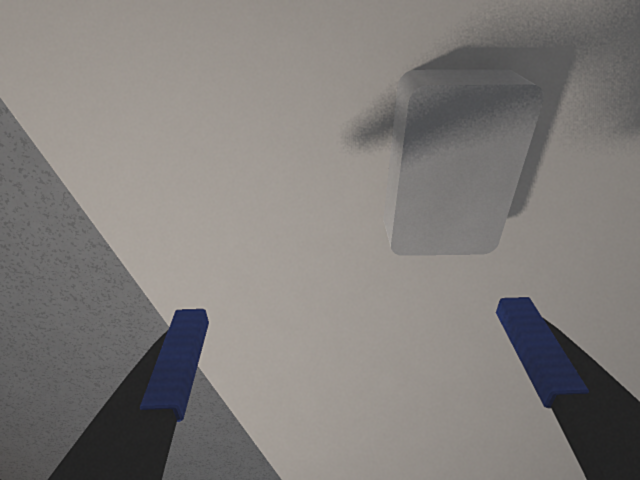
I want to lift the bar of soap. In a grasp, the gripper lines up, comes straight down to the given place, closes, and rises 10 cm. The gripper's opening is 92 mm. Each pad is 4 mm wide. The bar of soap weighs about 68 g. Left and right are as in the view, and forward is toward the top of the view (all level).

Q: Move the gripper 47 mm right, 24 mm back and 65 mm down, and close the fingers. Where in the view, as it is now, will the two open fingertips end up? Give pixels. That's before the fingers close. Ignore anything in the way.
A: (341, 250) and (531, 244)

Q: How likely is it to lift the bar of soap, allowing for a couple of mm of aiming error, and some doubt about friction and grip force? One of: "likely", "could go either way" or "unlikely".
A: unlikely
